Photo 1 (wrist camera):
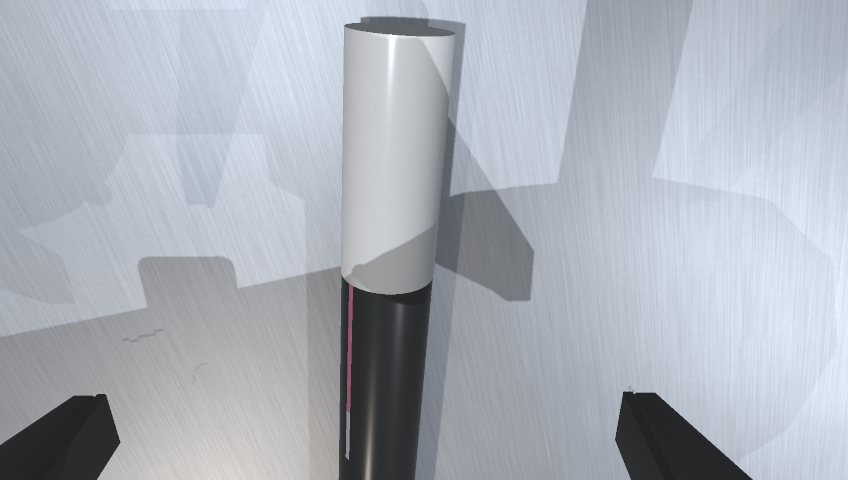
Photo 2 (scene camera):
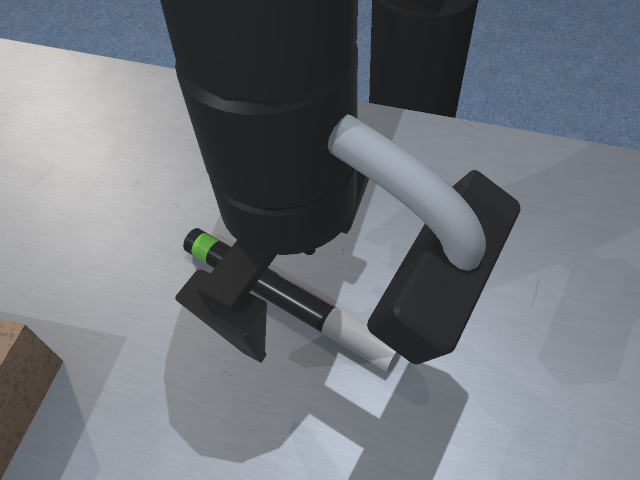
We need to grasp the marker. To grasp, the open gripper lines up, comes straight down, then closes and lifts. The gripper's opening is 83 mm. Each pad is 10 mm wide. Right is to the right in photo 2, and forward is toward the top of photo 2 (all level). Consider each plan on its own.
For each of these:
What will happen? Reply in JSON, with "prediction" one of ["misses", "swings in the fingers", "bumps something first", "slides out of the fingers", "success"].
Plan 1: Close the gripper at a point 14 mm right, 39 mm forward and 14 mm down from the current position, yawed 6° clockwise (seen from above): {"prediction": "bumps something first"}
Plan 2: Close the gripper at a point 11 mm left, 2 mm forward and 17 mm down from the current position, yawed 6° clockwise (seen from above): {"prediction": "success"}
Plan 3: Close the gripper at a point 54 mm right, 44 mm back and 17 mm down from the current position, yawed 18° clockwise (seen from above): {"prediction": "misses"}
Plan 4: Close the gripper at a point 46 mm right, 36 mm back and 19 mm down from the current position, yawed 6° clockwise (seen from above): {"prediction": "success"}
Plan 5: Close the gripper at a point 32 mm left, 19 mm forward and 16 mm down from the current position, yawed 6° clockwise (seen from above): {"prediction": "success"}
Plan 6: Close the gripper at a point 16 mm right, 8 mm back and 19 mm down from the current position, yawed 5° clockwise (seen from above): {"prediction": "success"}
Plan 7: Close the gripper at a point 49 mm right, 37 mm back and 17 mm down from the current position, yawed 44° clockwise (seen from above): {"prediction": "slides out of the fingers"}
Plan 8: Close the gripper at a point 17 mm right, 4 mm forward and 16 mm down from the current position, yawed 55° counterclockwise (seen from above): {"prediction": "bumps something first"}
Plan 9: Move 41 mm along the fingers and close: {"prediction": "bumps something first"}
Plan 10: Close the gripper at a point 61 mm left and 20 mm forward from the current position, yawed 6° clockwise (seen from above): {"prediction": "misses"}
